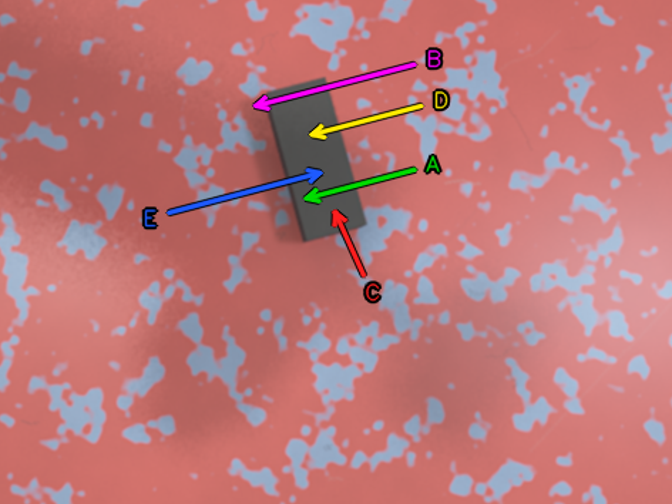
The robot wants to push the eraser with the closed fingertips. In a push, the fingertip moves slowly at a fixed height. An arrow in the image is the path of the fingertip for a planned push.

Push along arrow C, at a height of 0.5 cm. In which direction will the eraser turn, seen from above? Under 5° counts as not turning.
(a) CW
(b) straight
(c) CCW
b
